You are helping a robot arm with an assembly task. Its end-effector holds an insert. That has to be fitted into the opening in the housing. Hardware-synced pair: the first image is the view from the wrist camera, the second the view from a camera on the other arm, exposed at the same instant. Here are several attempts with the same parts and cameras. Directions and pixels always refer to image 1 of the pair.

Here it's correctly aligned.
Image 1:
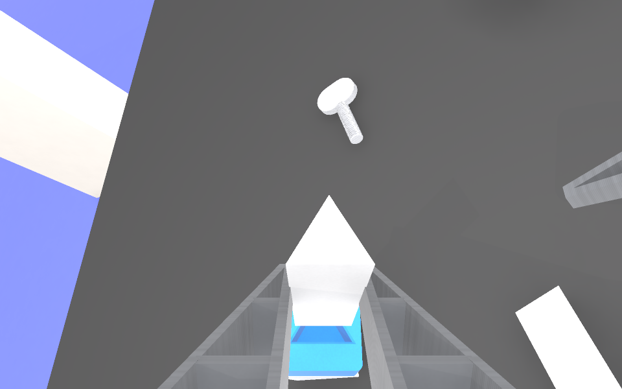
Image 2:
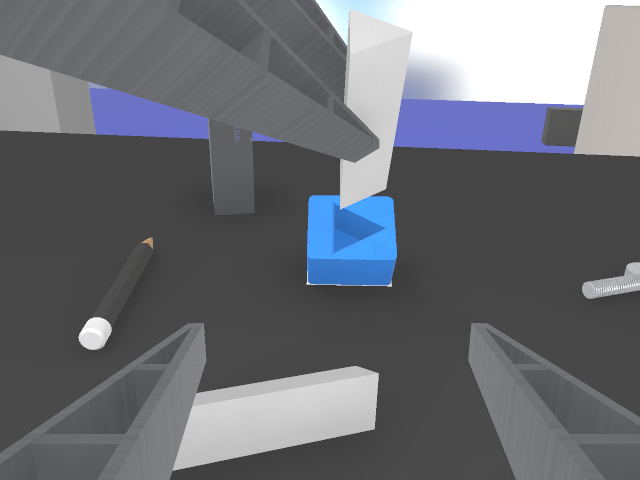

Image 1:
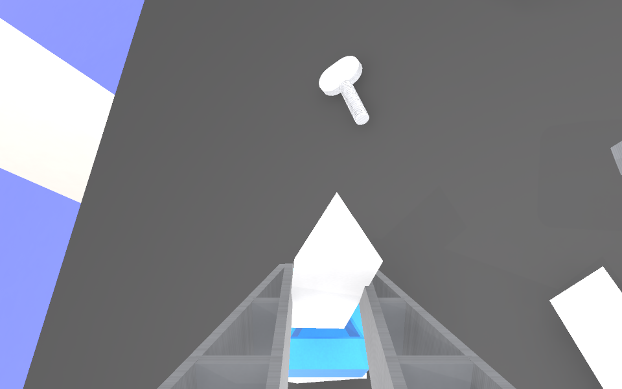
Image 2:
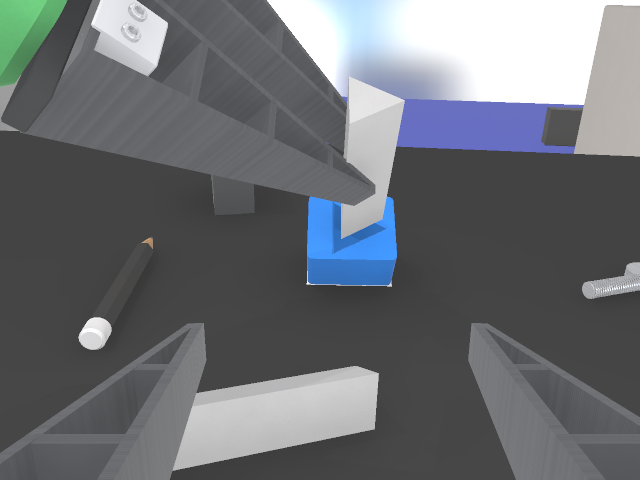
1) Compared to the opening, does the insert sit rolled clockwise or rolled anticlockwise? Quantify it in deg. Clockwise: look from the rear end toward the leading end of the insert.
0°
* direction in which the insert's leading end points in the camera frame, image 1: [-0.06, 0.47, 0.88]

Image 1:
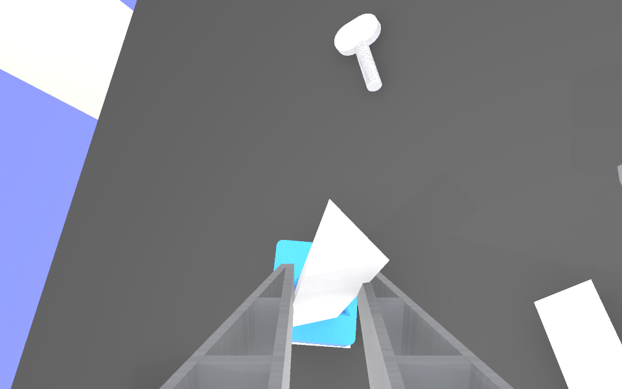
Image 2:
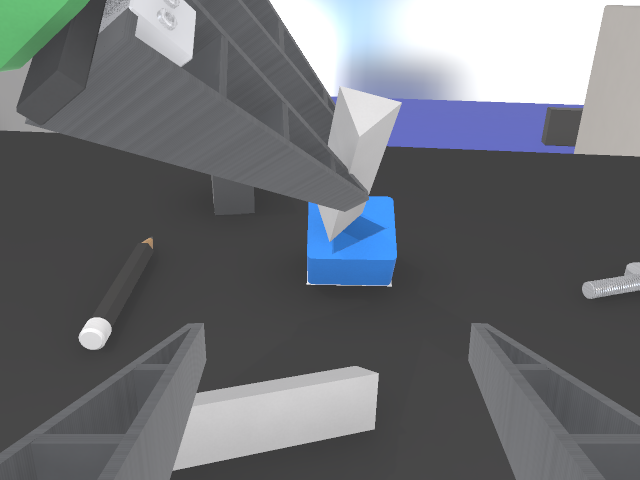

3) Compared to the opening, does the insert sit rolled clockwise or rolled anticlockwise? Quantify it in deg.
anticlockwise, 18°
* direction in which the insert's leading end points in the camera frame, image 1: [-0.12, 0.42, 0.90]
